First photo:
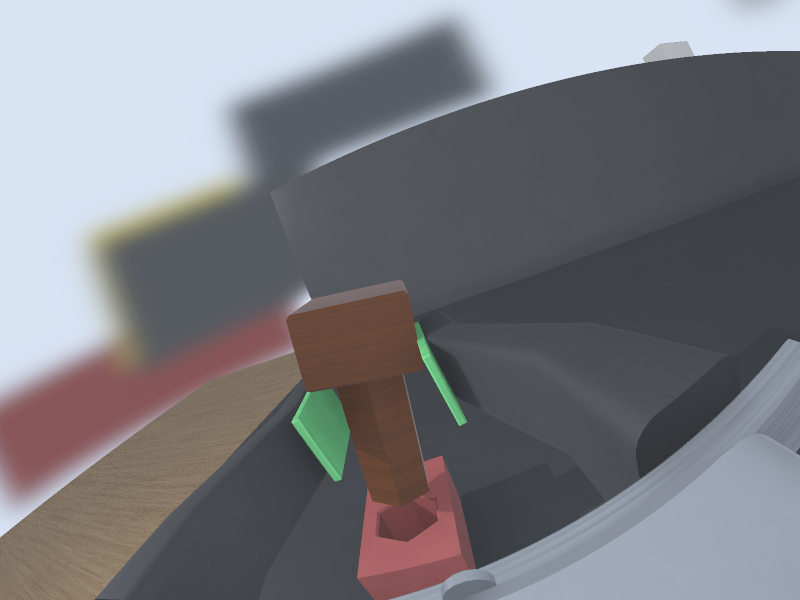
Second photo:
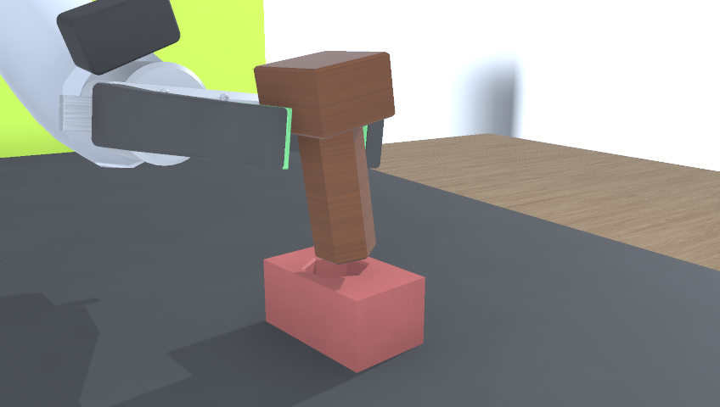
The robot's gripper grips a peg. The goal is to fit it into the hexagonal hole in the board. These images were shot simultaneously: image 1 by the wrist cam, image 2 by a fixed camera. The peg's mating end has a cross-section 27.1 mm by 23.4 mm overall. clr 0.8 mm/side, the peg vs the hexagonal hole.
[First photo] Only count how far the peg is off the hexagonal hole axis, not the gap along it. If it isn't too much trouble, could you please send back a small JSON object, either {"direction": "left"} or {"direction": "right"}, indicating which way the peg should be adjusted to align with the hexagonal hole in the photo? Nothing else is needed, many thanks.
{"direction": "left"}
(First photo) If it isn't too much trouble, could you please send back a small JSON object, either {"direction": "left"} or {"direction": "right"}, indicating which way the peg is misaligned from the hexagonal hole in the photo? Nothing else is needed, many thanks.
{"direction": "right"}
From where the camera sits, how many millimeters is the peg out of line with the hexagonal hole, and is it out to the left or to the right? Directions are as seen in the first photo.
3.2 mm, to the right
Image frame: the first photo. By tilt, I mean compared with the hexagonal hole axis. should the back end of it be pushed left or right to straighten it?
left
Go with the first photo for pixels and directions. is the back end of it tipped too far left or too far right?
right
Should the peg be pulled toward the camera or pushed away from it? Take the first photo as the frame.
pulled
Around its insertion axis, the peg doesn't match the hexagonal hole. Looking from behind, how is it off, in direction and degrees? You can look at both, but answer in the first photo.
Counter-clockwise by 2°
